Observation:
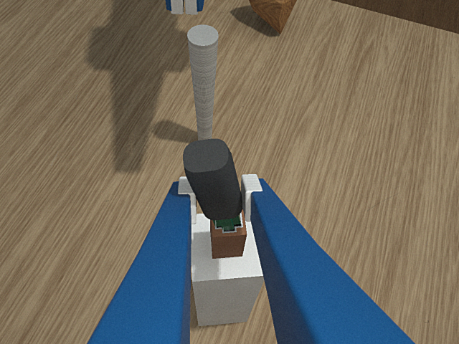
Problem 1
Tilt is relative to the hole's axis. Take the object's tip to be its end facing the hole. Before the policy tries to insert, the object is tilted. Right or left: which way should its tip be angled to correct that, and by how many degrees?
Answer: Left, 10 degrees
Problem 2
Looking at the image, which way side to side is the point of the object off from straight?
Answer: Right
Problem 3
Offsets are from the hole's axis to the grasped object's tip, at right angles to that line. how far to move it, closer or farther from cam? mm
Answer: farther, 3.3 mm
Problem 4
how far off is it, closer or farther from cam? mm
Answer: closer, 3.3 mm
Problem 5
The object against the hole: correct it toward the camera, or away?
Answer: away
